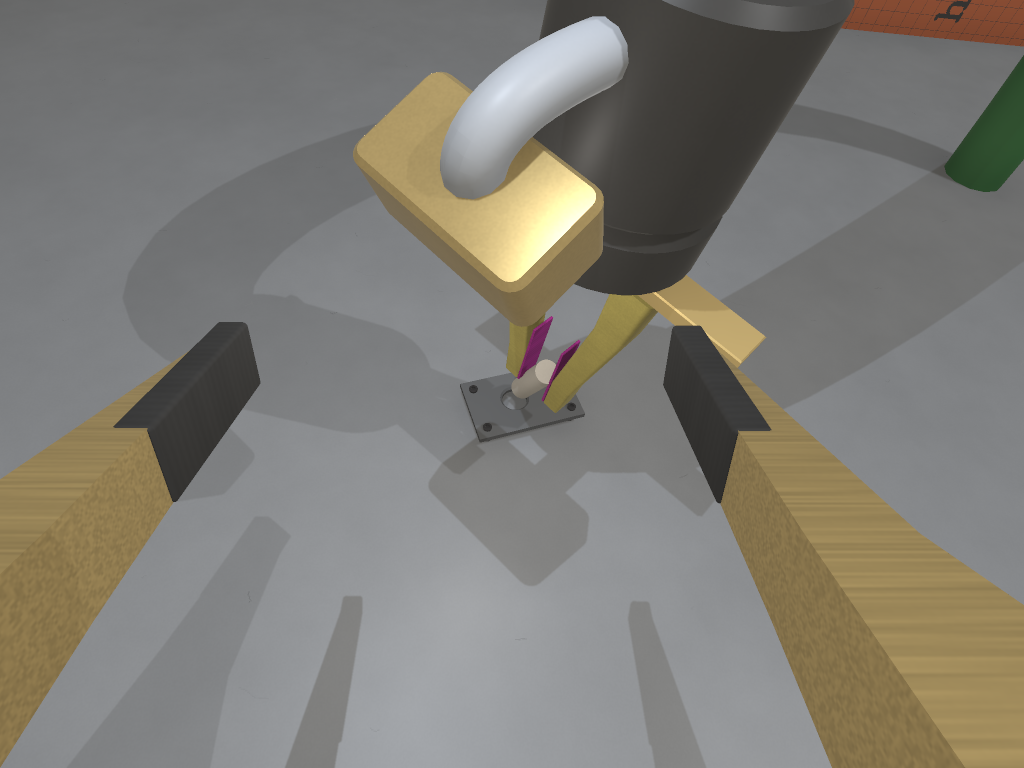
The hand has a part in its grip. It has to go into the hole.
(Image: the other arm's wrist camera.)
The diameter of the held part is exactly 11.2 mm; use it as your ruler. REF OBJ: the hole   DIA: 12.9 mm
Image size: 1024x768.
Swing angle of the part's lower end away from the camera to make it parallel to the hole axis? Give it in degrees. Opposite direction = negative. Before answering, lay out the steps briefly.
Lower end at [522, 387]
30 mm back along its center line: [541, 375]
If it were straight, that would be at [527, 349]
The difference has a component of 19.3 px nearer to the camera
At about 1.67 px/mm, that's 19.3 / 1.67 = 11.6 mm
Its top leans asin(11.6 / 30) = 23° that way, so its lower end points further from the camera
Final answer: -23
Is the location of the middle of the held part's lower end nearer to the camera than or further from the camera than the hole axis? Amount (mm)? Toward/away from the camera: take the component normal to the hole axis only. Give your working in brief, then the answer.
Lower end at [522, 387], hole at [514, 398]
Gap along the axis ≈ 7.9 mm
Pushed straight in, it lands at [520, 396]
Its miss has a component of 2.3 px further from the camera
Scale that way ≈ 1.57 px/mm
Offset = 2.3 / 1.57 = 1.5 mm
Final answer: 1.5 mm further
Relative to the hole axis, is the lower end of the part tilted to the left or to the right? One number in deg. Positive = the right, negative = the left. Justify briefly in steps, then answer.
Lower end at [522, 387]
30 mm back along its center line: [541, 375]
If it were straight, that would be at [527, 349]
The difference has a component of 16.9 px to the right
At about 2.17 px/mm, that's 16.9 / 2.17 = 7.8 mm
Its top leans asin(7.8 / 30) = 15° that way, so its lower end points to the left
Final answer: -15
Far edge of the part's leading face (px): [524, 377]
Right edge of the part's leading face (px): [532, 389]
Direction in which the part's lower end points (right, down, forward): [-0.28, 0.19, 0.94]
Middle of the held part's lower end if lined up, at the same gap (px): [516, 389]
